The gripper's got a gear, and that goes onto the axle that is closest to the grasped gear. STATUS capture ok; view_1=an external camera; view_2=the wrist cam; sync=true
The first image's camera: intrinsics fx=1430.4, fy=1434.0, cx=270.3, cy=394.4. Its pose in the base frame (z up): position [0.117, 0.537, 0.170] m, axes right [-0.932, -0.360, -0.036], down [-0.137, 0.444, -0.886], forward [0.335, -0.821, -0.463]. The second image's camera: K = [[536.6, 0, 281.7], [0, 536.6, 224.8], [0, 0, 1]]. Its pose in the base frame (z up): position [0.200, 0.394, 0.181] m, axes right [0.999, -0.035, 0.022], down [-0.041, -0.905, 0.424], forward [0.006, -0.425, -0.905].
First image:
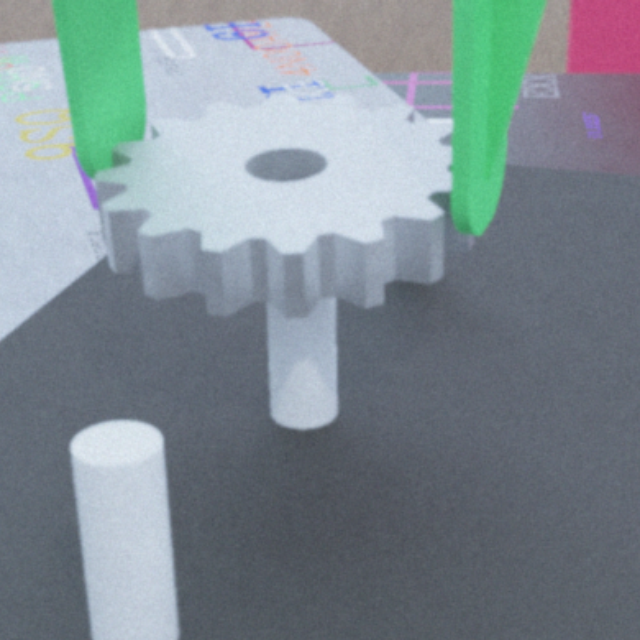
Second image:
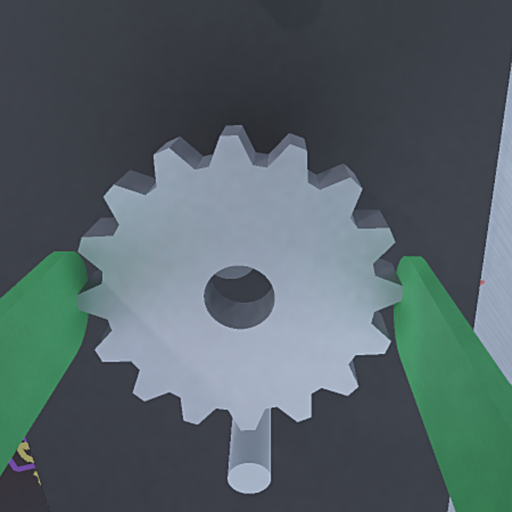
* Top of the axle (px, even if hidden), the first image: x=299, y=250
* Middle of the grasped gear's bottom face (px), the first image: x=289, y=225
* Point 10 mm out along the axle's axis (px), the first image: x=297, y=188
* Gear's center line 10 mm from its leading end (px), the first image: x=286, y=165
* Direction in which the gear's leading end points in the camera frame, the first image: [0.05, 0.84, 0.54]
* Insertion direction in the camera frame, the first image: [0.04, 0.89, 0.46]
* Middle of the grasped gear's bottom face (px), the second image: x=243, y=273
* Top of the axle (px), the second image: x=230, y=255
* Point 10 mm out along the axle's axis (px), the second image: x=226, y=281
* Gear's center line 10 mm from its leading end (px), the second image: x=239, y=297
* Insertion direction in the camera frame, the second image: [-0.02, -0.42, 0.91]
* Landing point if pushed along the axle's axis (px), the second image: x=243, y=266
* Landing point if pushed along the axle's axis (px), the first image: x=289, y=242
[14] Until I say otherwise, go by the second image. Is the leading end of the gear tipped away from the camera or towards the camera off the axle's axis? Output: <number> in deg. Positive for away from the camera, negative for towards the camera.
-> +5
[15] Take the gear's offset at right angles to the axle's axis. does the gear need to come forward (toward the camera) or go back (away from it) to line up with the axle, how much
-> forward, 2.2 mm
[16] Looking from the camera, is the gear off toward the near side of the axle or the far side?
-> Far side
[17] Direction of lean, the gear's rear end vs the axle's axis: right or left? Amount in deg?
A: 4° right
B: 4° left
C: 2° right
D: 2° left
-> D
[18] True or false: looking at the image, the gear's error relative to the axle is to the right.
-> True
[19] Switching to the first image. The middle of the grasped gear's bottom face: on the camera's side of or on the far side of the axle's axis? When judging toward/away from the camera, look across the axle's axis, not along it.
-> Far side
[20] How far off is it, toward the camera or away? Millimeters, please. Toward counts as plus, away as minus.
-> -3.4 mm
